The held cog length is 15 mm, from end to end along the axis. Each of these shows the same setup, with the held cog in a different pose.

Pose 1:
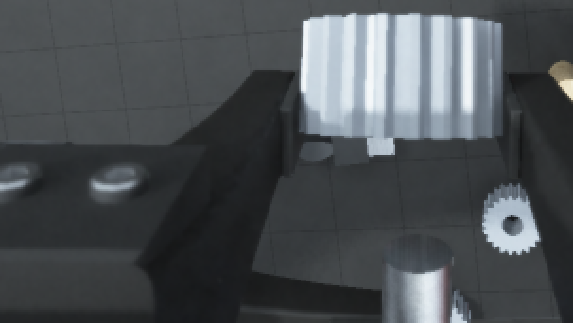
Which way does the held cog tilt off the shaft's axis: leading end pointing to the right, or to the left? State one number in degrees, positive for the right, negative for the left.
0

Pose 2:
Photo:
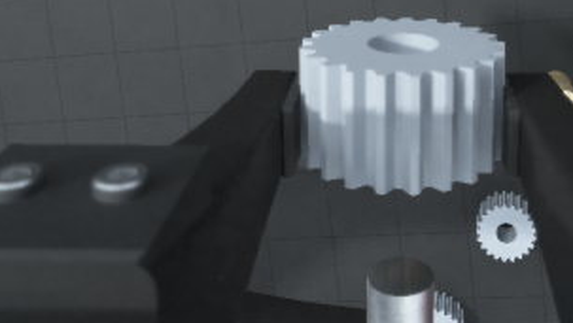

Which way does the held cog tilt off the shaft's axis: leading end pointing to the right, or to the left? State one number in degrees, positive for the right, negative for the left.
0

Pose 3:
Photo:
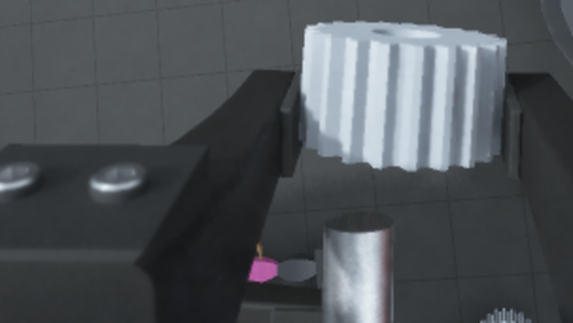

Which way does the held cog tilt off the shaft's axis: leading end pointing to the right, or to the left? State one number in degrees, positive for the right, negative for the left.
-3

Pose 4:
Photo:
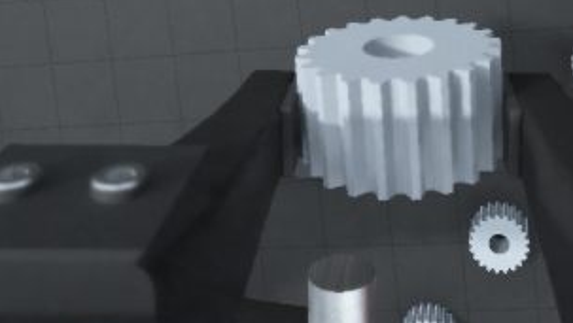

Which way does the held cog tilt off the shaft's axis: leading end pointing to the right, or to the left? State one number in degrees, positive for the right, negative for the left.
+4

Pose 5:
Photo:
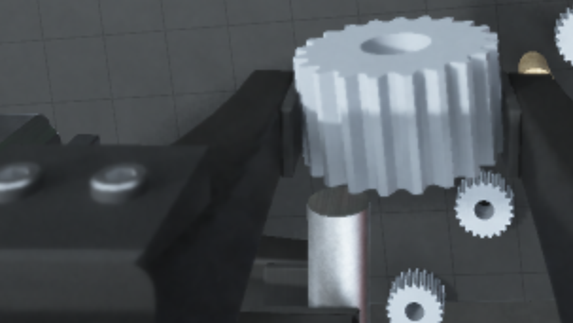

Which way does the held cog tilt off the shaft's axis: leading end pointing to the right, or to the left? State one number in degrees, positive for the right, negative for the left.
+5
